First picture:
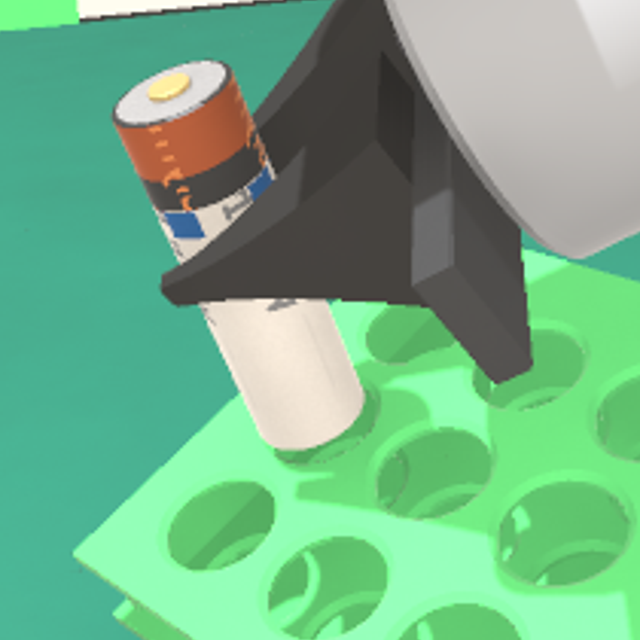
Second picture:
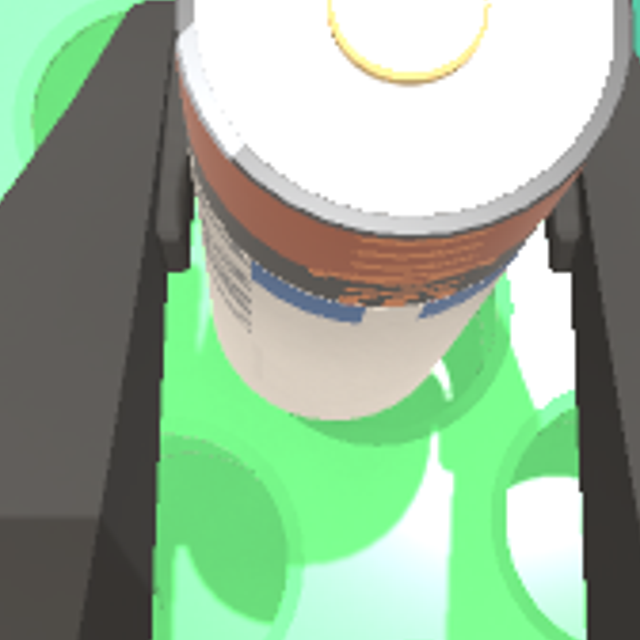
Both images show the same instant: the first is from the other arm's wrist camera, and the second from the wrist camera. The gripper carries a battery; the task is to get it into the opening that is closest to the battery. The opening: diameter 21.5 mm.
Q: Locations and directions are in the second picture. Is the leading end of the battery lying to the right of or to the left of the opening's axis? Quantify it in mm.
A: Left, 3.8 mm
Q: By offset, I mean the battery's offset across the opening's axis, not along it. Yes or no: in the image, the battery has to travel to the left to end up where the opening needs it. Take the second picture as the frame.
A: No
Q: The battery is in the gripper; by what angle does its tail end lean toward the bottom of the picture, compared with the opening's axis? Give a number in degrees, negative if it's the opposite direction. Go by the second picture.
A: -0.3
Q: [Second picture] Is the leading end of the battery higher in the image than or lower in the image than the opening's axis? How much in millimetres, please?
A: Lower, 0.1 mm
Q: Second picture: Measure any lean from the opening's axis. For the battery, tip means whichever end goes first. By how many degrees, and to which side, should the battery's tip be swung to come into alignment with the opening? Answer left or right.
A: 3.9 degrees, right
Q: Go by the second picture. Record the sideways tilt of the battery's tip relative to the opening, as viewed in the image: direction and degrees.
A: Left, 3.9°
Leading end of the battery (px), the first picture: (311, 412)
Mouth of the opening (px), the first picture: (321, 416)
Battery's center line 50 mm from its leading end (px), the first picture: (215, 193)
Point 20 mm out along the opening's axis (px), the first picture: (286, 340)
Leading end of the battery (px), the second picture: (333, 296)
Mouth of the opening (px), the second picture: (377, 306)
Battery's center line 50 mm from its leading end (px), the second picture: (375, 134)
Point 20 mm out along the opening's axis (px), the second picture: (378, 260)
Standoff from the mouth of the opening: 5.0 mm
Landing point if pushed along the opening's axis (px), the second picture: (335, 306)
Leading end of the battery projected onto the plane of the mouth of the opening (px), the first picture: (320, 430)
